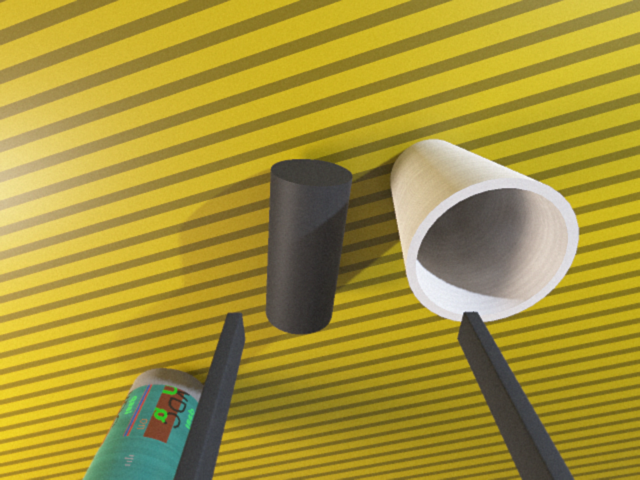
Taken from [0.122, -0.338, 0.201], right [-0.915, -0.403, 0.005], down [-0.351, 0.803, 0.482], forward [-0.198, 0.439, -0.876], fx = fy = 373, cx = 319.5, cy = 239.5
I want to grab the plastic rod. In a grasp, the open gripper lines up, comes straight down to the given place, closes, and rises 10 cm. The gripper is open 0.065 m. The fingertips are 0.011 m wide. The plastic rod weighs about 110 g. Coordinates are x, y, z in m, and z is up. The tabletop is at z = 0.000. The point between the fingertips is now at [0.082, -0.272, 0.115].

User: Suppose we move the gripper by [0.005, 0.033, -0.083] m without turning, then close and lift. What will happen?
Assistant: It slips out of the fingers as they lift.

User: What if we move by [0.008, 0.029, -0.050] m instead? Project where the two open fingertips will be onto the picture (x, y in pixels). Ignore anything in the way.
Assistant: [227, 288] and [371, 287]

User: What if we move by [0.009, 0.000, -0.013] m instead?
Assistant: [225, 289] and [423, 288]

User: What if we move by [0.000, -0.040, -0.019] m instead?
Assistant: [296, 188] and [511, 187]
